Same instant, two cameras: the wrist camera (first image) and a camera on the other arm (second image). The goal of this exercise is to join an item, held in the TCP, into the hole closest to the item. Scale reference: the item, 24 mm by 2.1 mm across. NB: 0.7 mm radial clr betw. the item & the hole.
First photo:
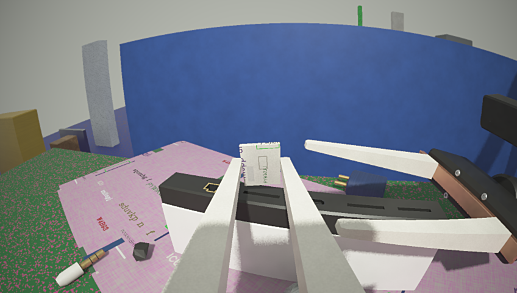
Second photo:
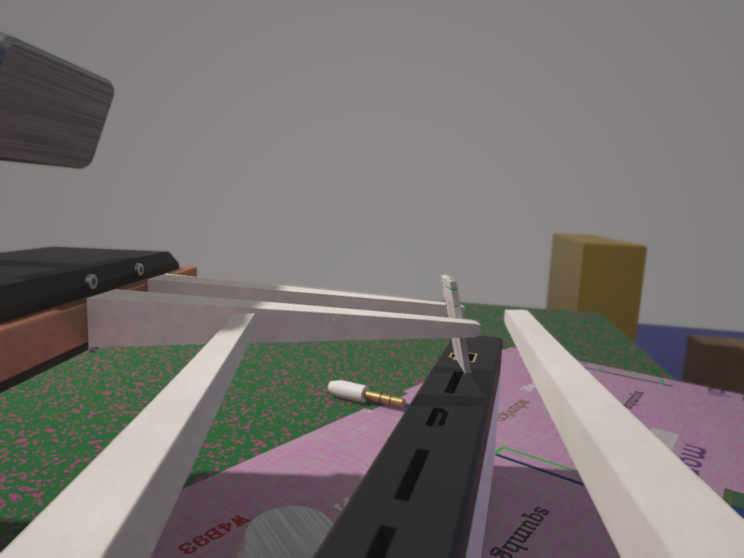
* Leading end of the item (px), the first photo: (262, 184)
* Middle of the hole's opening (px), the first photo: (261, 194)
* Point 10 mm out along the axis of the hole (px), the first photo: (261, 181)
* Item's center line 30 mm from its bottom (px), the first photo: (259, 146)
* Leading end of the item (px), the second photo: (462, 364)
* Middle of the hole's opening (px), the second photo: (454, 381)
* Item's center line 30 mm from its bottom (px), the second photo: (449, 283)
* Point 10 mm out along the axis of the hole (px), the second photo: (455, 355)
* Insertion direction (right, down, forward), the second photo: [-0.04, 0.99, 0.15]
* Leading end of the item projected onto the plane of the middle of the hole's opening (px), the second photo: (461, 382)
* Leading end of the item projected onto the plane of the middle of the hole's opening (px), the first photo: (262, 192)
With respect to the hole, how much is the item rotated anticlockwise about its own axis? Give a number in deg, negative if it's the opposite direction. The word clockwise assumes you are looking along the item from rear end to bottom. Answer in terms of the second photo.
16
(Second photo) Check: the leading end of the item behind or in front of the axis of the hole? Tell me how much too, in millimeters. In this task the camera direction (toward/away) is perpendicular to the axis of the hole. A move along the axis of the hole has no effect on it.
In front, 1 mm
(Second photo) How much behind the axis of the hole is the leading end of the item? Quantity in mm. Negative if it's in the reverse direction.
-1
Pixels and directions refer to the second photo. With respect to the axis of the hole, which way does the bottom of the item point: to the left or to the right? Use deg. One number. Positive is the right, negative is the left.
13
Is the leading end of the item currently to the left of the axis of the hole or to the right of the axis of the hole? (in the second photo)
Right
